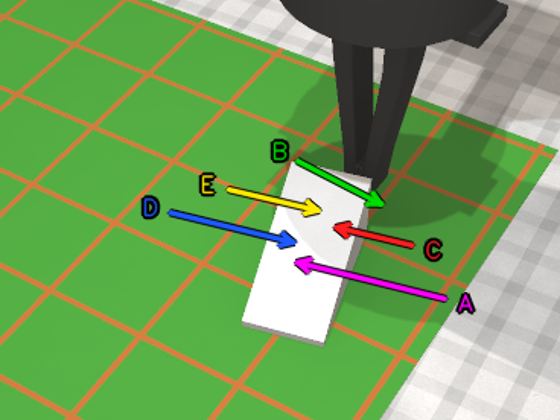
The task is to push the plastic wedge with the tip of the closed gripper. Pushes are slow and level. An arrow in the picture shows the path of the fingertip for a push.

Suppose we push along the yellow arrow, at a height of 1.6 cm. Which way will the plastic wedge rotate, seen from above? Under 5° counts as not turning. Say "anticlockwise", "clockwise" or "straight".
clockwise
